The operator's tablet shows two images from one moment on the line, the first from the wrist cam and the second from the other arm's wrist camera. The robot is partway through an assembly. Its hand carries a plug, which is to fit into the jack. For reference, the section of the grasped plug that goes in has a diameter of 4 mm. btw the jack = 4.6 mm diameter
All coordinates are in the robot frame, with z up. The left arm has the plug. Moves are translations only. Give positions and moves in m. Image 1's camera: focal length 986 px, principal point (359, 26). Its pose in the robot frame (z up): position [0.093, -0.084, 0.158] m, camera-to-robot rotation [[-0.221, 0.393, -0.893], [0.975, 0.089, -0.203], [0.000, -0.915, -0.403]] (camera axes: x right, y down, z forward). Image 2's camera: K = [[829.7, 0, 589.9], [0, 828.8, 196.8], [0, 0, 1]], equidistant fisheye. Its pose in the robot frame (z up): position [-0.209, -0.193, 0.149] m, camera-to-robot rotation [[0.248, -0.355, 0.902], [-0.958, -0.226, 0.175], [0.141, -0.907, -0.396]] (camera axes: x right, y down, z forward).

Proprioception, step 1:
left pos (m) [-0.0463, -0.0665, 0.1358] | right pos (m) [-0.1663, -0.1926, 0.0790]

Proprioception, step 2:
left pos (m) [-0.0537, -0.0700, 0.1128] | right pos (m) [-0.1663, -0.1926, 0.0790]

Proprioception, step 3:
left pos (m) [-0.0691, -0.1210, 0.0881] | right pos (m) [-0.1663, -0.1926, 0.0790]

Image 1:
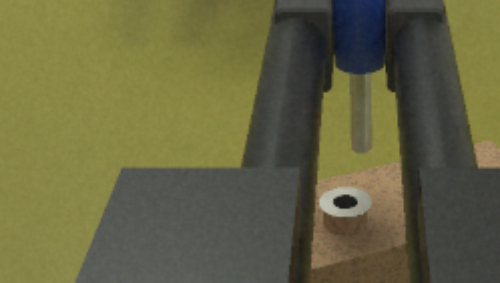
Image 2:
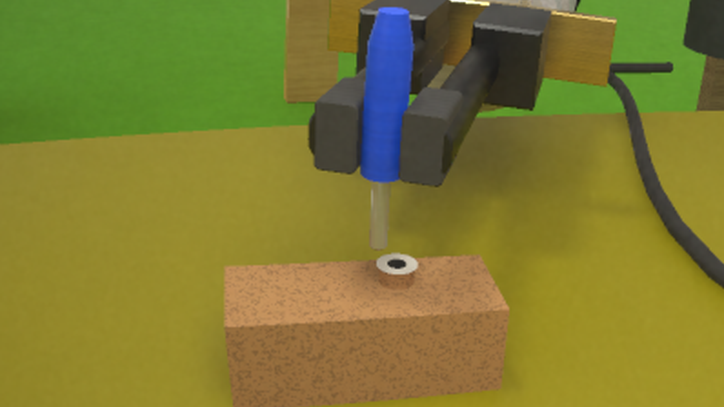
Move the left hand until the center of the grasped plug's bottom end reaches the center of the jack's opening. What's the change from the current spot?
[0.0070, -0.0015, -0.0072]
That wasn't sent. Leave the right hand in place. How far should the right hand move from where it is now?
[0.0000, 0.0000, 0.0000]
